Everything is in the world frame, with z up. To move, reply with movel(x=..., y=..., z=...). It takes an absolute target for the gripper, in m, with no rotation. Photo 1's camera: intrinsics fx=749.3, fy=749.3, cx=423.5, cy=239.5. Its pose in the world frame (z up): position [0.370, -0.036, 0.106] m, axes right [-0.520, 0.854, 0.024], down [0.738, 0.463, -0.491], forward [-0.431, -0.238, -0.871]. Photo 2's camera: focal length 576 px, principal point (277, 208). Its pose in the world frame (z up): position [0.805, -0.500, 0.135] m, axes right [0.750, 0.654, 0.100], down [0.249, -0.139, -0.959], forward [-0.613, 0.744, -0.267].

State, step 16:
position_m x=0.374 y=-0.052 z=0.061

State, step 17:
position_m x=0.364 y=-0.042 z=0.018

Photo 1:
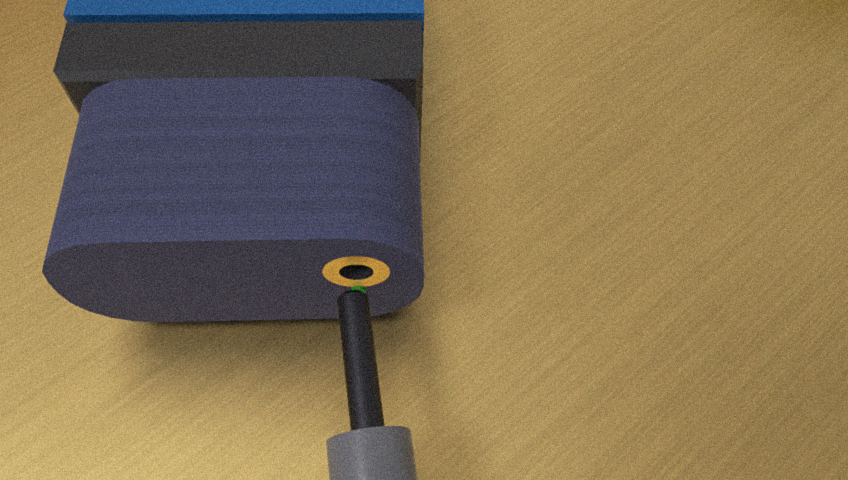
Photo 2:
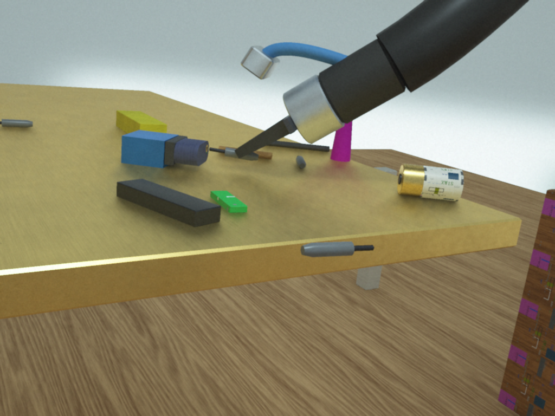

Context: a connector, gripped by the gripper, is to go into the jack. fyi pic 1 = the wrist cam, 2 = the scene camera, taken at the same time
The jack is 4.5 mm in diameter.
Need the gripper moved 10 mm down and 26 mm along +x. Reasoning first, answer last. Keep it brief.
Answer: Now at x=0.364 y=-0.042 z=0.018
Move by x=0.026 y=0.000 z=-0.010
x: 0.364 + 0.026 = 0.390
y: -0.042 + 0.000 = -0.042
z: 0.018 - 0.010 = 0.008
Answer: movel(x=0.390, y=-0.042, z=0.008)
